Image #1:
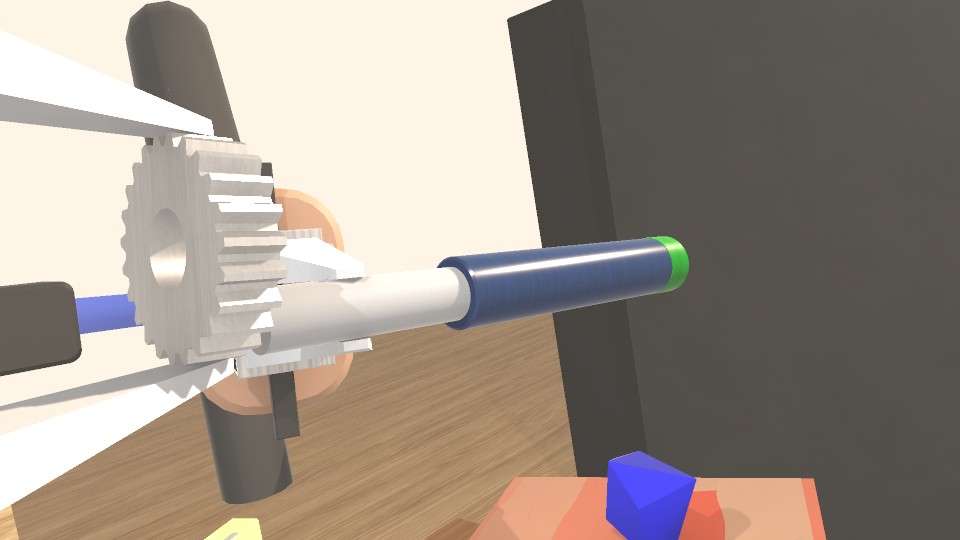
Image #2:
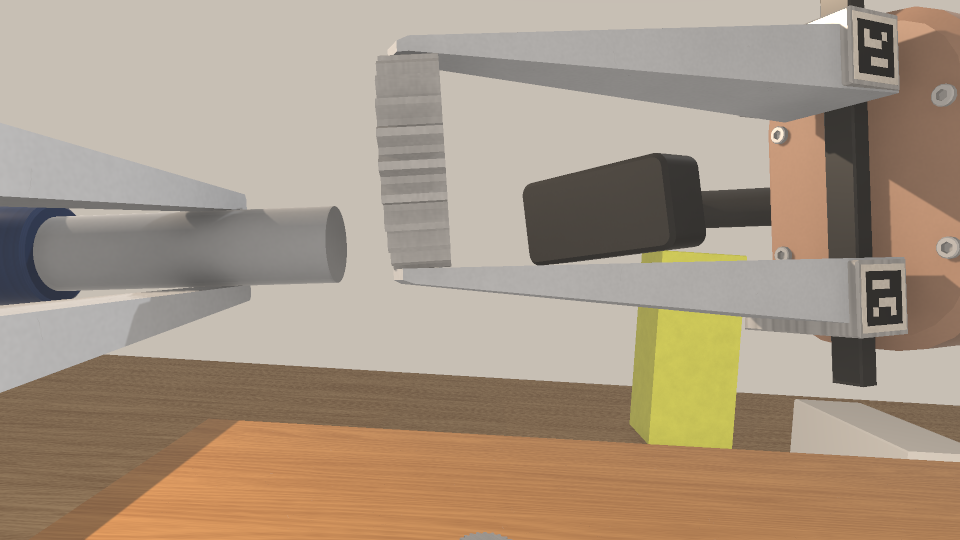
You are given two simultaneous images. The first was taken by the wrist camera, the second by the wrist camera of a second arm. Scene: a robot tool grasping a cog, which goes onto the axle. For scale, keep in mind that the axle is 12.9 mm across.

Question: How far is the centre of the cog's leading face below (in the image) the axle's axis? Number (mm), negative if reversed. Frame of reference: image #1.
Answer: -13.7
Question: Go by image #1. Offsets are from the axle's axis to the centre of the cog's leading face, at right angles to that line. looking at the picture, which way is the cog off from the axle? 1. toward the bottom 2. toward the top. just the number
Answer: 2
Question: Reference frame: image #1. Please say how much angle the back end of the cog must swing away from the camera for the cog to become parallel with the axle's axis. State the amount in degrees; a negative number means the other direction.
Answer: 7
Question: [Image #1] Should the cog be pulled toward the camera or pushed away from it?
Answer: pushed
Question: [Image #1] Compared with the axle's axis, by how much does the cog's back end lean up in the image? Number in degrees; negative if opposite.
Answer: 2
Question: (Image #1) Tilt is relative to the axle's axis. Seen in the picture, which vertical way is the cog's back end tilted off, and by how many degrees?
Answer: Up, 2°
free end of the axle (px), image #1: (256, 321)
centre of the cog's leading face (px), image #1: (226, 248)
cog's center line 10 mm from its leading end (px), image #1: (168, 250)
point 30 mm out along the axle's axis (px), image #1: (75, 347)
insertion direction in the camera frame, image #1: [0.74, -0.09, 0.67]
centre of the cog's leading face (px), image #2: (387, 165)
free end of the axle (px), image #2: (336, 244)
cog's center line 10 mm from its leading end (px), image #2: (443, 162)
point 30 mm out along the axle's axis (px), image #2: (515, 238)
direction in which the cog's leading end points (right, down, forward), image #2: [-1.00, 0.06, -0.05]
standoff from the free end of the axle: 7.5 mm
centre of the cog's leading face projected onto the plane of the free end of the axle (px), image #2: (346, 167)
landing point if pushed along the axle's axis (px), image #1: (267, 245)
